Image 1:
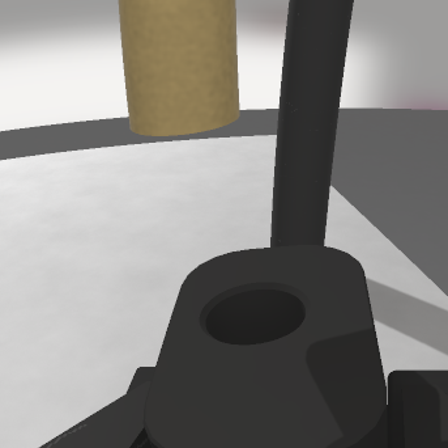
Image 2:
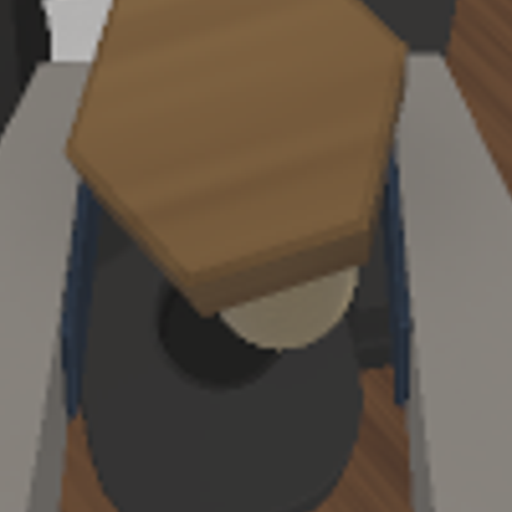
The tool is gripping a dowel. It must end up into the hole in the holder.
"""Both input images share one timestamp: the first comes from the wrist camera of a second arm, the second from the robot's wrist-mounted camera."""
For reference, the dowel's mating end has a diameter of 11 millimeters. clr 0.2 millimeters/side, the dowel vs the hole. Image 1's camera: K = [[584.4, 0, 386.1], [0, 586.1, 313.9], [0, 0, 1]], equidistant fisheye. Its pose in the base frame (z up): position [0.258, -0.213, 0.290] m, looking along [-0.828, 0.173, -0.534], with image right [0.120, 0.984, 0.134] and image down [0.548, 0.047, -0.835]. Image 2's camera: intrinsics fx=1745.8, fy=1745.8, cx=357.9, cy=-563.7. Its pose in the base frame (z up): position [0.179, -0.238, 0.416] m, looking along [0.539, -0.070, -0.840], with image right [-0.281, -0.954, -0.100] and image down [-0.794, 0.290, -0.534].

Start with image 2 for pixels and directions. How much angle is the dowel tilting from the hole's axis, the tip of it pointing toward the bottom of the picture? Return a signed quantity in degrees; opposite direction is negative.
0
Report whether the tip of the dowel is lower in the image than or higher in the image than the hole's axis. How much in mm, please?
Lower, 0.4 mm
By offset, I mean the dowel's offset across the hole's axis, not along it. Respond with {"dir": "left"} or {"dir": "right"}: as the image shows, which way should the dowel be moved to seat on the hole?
{"dir": "left"}
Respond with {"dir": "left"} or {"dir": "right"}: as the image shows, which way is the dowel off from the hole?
{"dir": "right"}
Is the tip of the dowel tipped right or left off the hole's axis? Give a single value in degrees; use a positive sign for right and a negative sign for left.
3
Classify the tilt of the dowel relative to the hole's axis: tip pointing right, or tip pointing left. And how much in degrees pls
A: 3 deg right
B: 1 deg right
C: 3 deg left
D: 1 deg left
A
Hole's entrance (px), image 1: (254, 311)
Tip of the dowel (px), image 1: (184, 119)
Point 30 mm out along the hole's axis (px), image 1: (221, 31)
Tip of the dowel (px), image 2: (282, 266)
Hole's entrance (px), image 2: (222, 306)
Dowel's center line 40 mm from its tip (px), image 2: (247, 135)
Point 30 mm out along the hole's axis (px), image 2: (211, 237)
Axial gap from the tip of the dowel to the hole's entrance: 21.5 mm
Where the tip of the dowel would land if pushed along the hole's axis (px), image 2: (282, 312)
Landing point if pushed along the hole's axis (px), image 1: (215, 305)
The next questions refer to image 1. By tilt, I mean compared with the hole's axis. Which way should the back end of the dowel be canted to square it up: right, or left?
It should be canted left.
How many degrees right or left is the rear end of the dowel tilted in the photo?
3° right.
